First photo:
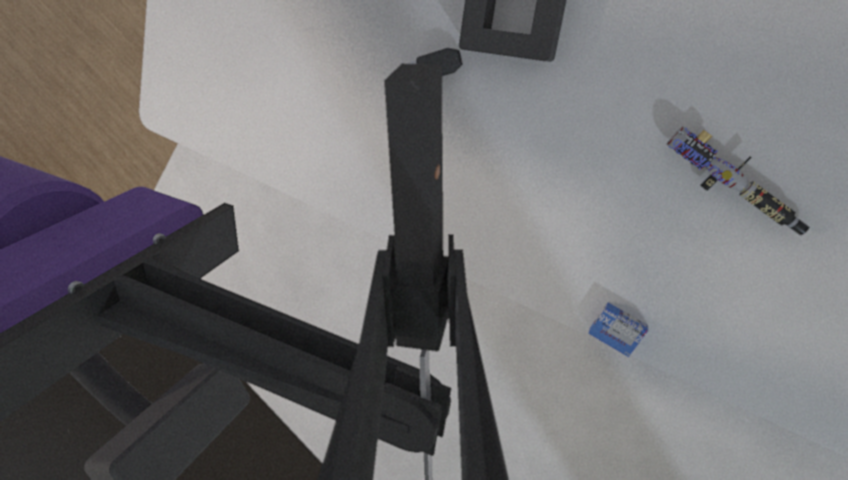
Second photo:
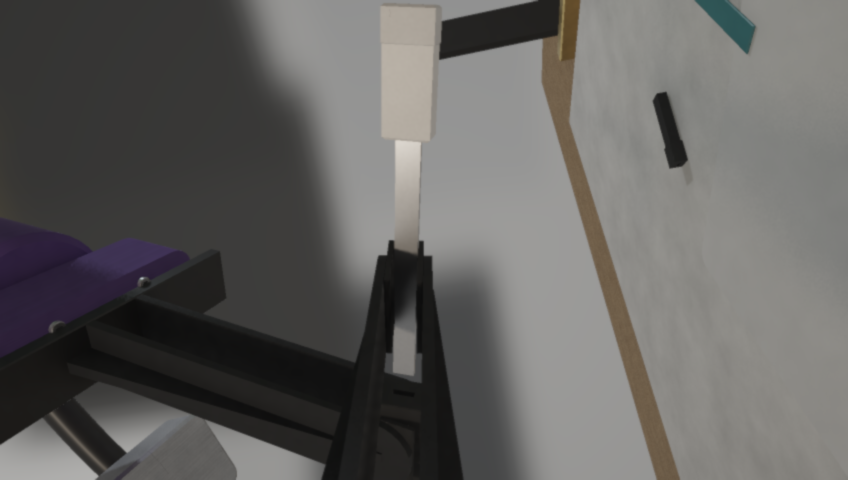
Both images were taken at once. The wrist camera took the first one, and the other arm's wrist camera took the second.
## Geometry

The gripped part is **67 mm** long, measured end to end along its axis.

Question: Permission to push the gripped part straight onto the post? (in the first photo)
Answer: Yes. It's lined up and straight, so push it straight on.
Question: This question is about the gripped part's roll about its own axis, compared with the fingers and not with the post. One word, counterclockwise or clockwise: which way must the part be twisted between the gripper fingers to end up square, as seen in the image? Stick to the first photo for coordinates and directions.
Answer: counterclockwise
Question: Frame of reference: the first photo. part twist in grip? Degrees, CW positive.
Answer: +11°
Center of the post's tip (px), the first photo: (424, 349)
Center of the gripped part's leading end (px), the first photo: (423, 329)
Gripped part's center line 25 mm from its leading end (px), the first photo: (420, 249)
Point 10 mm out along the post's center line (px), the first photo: (423, 321)
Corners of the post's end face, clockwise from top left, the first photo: (423, 342), (429, 342), (424, 357), (419, 356)
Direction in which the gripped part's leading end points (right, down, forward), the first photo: [0.03, 0.85, 0.52]
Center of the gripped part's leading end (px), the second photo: (403, 393)
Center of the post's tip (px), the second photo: (403, 372)
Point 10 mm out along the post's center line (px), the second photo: (403, 401)
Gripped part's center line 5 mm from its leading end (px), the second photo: (403, 407)
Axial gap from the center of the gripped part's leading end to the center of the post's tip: 7 mm
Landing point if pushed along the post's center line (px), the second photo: (404, 372)
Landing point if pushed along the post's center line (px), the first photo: (424, 349)
